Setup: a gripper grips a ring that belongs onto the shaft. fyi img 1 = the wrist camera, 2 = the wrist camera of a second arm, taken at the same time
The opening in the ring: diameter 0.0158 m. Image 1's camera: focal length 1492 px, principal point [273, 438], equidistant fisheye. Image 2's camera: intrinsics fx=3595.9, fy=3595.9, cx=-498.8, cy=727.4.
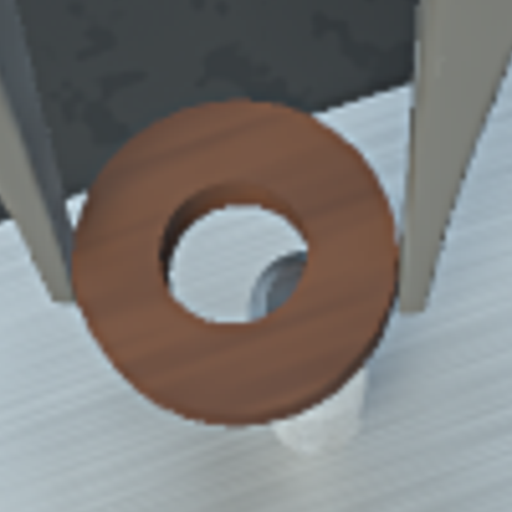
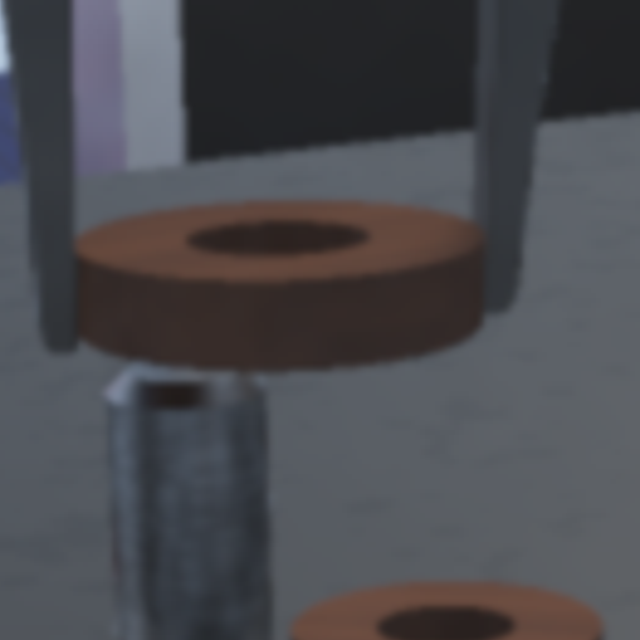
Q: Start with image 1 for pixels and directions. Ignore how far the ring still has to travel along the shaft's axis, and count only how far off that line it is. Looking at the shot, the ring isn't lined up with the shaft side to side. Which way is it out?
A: Left
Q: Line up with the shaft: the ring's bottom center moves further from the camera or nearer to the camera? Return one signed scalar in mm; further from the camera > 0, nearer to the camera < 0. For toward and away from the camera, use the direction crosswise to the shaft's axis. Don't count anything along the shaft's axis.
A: -3.5
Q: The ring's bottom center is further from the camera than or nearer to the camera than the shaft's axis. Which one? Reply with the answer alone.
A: Further
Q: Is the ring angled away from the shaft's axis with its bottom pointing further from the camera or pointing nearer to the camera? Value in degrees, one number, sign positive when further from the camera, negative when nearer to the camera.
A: 0
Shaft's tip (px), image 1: [310, 303]
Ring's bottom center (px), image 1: [240, 273]
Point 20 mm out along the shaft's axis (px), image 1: [306, 247]
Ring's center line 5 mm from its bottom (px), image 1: [235, 259]
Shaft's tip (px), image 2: [184, 367]
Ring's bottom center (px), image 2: [276, 327]
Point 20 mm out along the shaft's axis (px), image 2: [176, 142]
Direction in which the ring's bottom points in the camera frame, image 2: [0.06, 0.95, 0.32]
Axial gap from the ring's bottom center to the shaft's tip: 3.4 mm
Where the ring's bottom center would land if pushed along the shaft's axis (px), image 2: [277, 365]
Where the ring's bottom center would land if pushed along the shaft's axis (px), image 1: [242, 282]
